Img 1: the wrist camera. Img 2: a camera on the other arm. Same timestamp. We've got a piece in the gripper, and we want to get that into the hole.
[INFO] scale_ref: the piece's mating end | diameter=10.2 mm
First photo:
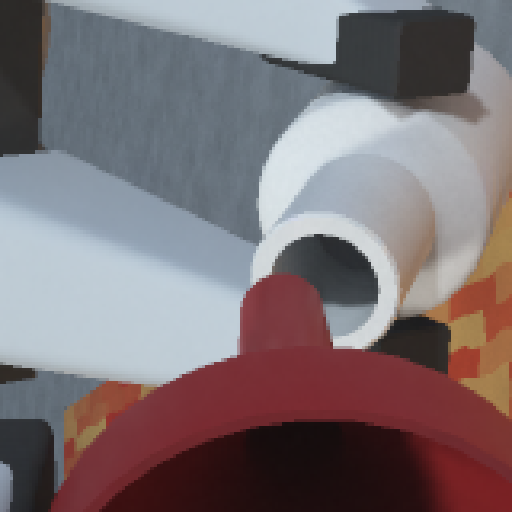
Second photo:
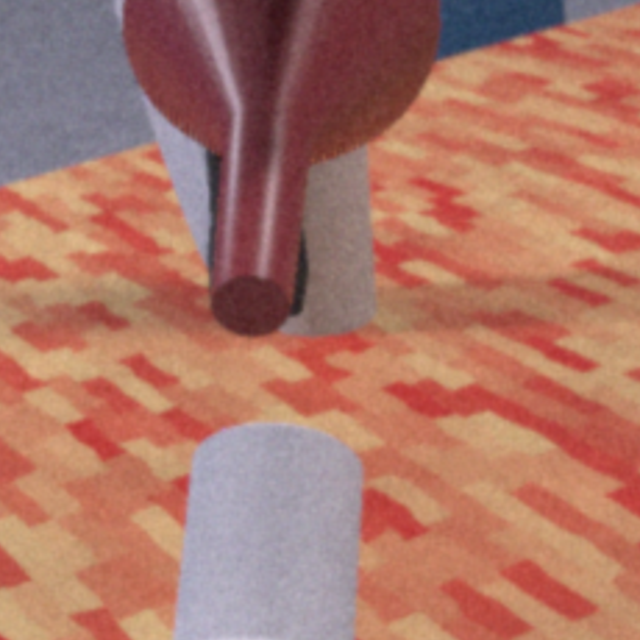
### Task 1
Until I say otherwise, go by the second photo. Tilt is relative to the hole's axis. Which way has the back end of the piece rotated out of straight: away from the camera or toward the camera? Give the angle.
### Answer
Away from the camera, 16°

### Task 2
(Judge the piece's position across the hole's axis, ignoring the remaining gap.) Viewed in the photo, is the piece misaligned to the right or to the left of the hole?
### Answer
Left

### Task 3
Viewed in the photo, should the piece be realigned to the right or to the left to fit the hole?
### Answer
Right
